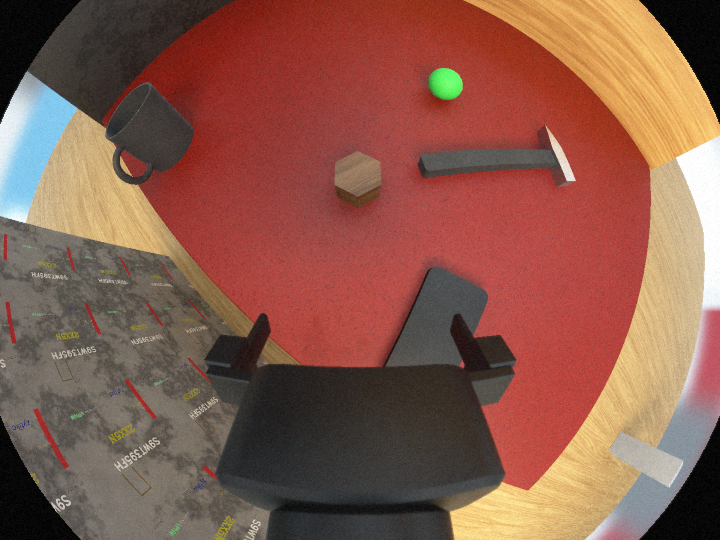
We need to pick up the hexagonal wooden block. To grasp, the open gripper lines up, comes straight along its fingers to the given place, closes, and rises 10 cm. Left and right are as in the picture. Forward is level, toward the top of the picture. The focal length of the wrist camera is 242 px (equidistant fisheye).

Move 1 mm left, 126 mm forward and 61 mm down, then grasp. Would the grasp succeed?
Yes.
